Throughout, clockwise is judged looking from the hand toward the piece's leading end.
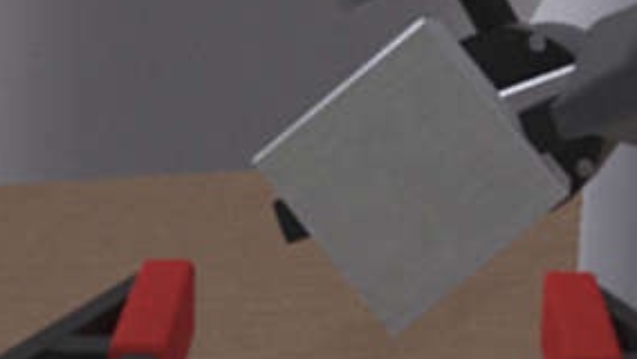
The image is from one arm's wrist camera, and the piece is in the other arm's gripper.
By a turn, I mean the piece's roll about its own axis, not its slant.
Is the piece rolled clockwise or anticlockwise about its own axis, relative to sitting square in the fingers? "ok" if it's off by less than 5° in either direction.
Clockwise
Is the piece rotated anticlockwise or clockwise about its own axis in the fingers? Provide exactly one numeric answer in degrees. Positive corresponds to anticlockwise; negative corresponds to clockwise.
-19
